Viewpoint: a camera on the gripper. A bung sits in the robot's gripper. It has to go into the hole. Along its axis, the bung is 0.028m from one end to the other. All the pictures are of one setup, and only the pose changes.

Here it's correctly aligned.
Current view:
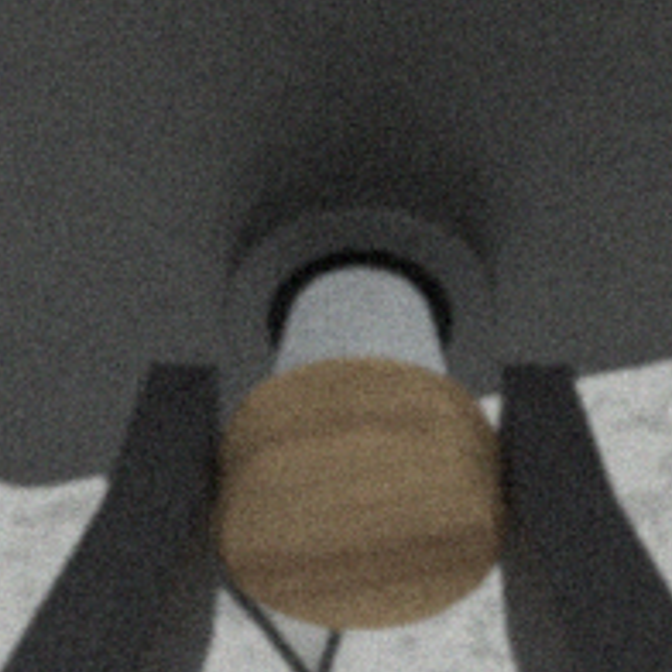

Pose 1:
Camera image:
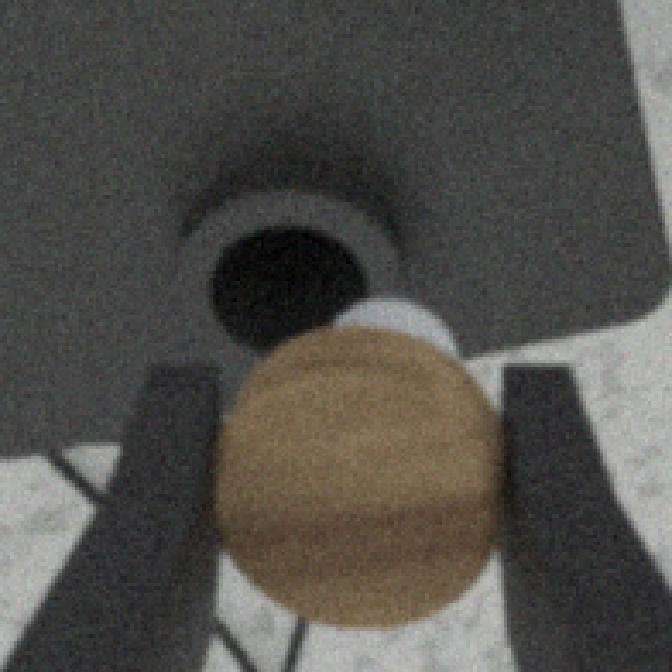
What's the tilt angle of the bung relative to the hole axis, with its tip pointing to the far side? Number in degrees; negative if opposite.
12
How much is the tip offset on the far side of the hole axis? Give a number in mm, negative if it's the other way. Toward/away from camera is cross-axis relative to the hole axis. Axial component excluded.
-6.9
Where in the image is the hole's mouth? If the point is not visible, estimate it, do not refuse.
(288, 293)

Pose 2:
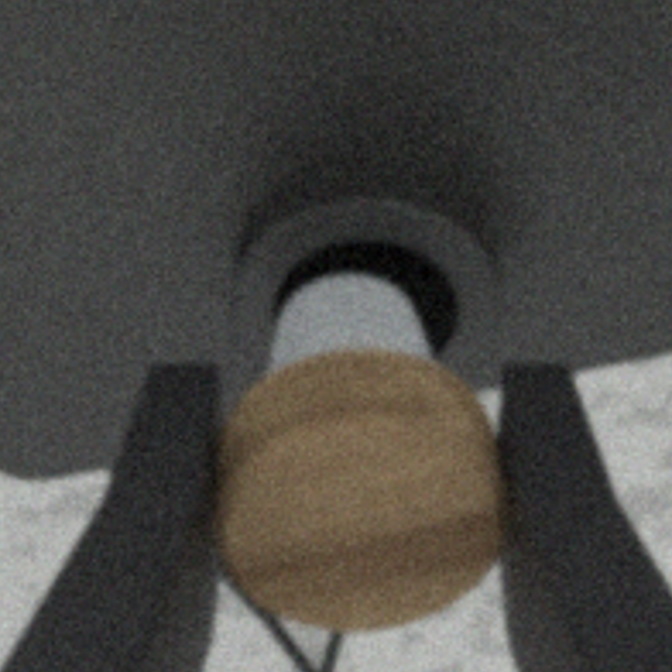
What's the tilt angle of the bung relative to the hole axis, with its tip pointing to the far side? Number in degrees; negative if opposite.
4
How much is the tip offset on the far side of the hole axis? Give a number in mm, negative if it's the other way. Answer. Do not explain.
1.7
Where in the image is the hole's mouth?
(366, 314)
